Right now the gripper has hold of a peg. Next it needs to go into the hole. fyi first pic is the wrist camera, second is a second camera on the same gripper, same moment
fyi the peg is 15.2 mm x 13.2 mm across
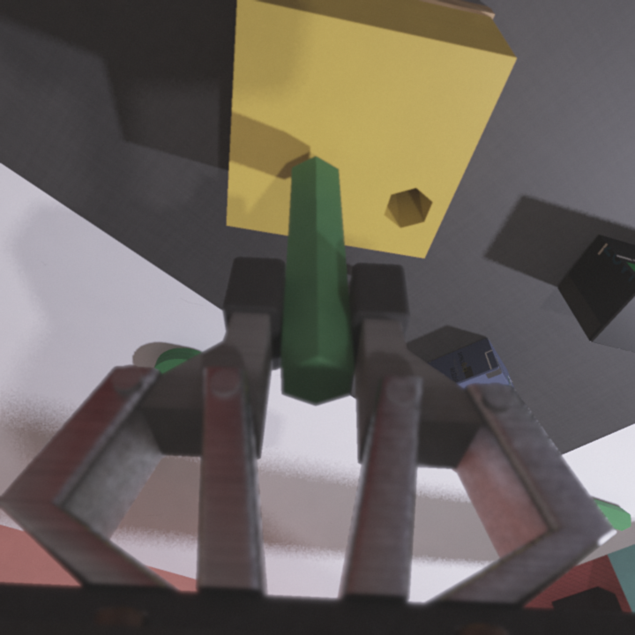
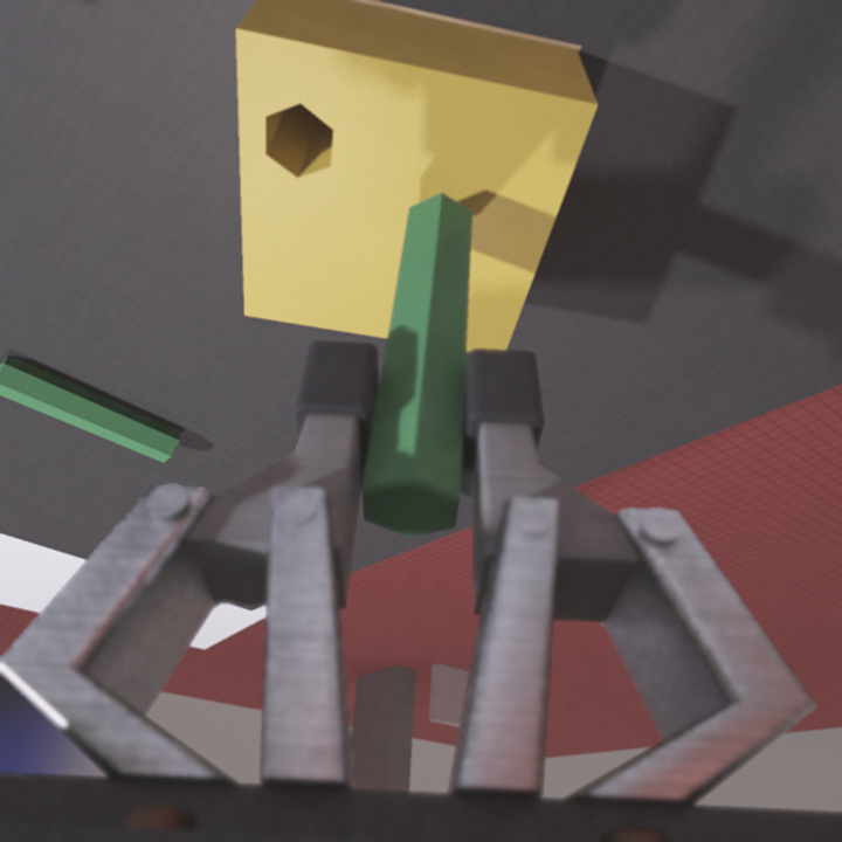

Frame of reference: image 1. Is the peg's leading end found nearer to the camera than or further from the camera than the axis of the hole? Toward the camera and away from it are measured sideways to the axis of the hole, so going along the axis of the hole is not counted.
nearer

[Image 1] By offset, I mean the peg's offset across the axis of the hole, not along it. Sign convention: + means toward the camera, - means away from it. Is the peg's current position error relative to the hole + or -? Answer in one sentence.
The error is +.

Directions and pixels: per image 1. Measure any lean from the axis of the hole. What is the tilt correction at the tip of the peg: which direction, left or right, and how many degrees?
Right, 3°

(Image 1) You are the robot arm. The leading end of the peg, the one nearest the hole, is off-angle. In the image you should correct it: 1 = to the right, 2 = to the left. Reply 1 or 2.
1

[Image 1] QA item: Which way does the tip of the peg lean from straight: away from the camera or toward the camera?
The tip leans 2° away from the camera.

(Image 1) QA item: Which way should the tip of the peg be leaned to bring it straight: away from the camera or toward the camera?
The tip should be leaned 2° toward the camera.

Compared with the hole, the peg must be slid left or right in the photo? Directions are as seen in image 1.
Right

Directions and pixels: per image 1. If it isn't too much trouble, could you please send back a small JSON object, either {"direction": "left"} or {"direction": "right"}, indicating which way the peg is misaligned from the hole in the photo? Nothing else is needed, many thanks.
{"direction": "left"}

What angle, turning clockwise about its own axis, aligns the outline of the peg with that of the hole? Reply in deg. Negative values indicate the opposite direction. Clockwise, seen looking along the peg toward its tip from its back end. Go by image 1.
8

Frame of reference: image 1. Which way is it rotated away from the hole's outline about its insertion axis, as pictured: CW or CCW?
CCW

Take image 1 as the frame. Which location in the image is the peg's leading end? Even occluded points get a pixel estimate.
[314, 179]

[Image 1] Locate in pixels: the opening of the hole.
[408, 208]

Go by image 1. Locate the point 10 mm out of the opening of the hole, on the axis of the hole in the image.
[411, 228]

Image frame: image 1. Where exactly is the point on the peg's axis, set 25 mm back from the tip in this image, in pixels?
[315, 232]

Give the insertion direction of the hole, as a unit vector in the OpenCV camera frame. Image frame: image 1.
[0.04, -0.74, 0.67]

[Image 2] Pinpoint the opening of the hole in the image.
[299, 142]

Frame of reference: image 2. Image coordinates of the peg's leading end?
[440, 224]

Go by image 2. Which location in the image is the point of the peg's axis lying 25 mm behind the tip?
[432, 298]

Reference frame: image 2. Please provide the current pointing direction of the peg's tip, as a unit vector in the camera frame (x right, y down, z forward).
[0.08, -0.76, 0.65]

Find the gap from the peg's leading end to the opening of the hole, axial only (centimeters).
0.67

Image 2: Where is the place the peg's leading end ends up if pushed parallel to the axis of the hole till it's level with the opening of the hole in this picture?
[440, 208]

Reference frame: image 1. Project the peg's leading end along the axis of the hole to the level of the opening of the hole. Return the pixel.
[315, 167]
